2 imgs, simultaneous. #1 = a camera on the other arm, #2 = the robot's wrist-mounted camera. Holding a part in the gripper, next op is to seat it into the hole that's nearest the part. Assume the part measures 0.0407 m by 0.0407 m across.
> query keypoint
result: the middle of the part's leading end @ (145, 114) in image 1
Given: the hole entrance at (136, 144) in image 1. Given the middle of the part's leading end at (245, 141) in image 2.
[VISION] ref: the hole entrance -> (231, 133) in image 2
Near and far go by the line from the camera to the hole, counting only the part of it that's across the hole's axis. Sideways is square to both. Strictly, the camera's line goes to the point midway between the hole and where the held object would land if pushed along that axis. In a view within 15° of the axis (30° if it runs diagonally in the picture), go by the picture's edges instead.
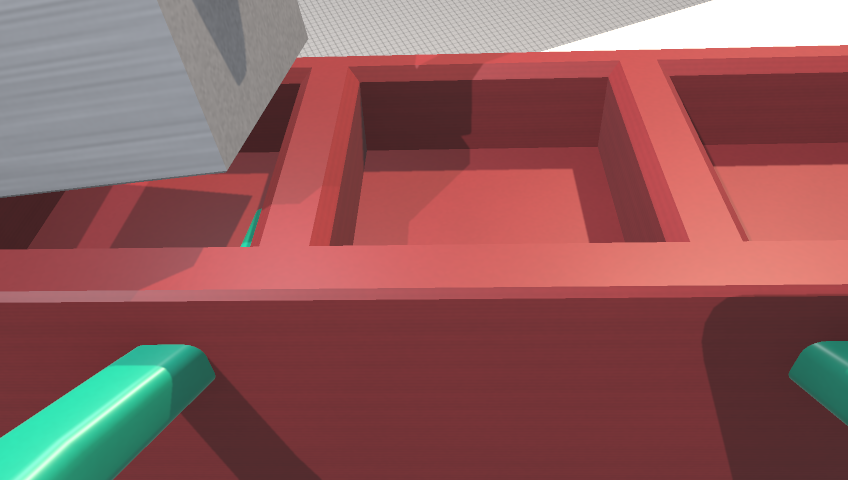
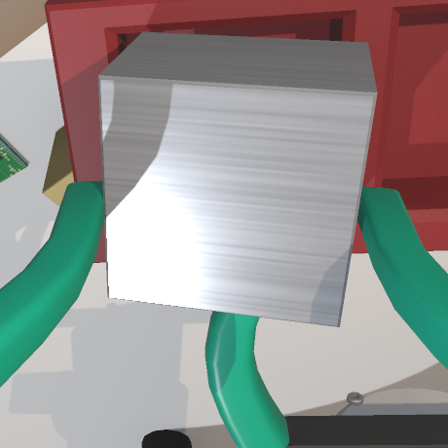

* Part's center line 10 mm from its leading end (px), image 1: (114, 49)
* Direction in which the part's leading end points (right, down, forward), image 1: [0.19, 0.79, 0.58]
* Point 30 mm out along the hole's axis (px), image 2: (236, 210)
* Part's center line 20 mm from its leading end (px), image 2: (232, 183)
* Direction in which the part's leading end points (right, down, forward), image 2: [0.22, -0.48, 0.85]
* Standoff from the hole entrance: 4.8 mm
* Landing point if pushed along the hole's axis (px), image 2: (243, 130)
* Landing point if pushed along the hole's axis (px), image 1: (154, 142)

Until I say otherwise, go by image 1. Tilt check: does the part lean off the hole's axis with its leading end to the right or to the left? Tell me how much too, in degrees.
6 degrees right

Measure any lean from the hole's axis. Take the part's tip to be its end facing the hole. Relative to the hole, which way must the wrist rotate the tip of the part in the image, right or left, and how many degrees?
Left, 6 degrees

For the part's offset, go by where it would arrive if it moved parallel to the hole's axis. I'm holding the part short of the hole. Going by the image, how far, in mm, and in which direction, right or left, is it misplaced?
2.6 mm, right

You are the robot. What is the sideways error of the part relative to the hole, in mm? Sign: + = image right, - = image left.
+2.6 mm

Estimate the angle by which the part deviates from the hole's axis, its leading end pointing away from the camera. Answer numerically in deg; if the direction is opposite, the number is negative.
-8

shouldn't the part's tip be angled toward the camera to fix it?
no

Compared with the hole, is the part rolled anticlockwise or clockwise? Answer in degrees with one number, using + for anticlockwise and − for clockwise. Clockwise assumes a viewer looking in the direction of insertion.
-4

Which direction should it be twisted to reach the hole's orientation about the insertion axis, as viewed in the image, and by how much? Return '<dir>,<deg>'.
counterclockwise,4
